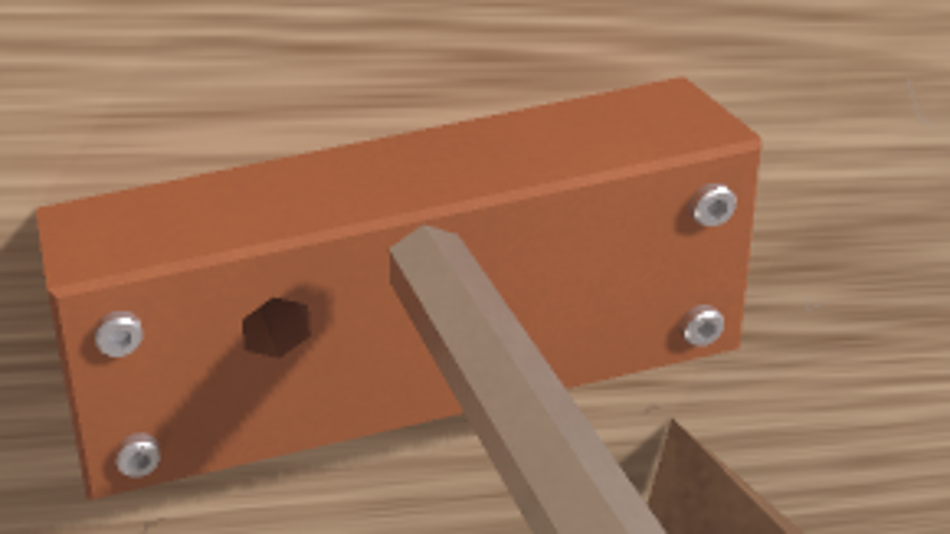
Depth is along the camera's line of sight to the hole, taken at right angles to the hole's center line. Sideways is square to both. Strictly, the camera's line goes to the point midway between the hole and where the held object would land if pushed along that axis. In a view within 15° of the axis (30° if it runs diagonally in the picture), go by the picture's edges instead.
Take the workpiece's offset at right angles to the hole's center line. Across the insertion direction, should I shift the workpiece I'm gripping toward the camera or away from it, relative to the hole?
I should shift it away from the camera.
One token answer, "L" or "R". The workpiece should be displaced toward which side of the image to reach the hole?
L
